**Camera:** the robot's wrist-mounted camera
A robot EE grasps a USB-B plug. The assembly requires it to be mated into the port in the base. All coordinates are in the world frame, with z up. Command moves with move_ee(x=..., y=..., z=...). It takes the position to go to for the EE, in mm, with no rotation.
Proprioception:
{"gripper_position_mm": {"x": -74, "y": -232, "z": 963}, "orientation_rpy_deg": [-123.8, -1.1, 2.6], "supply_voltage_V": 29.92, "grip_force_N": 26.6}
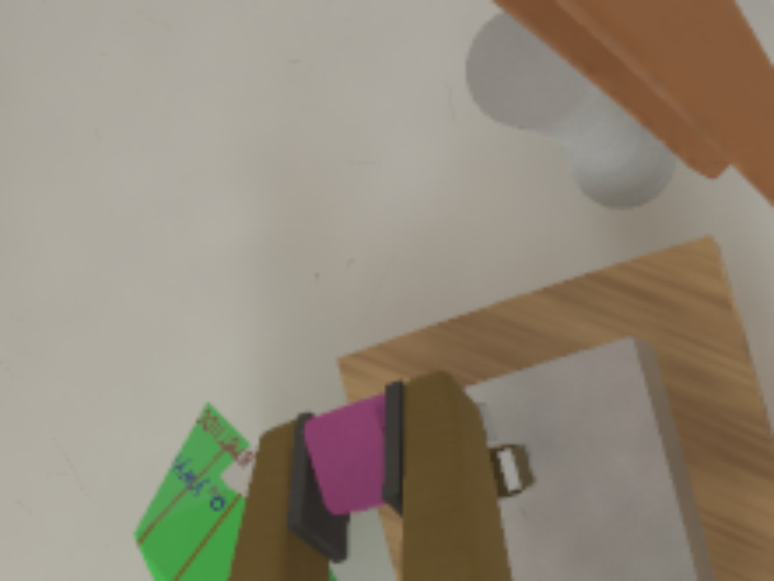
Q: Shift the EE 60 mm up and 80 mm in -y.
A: move_ee(x=-74, y=-312, z=1023)
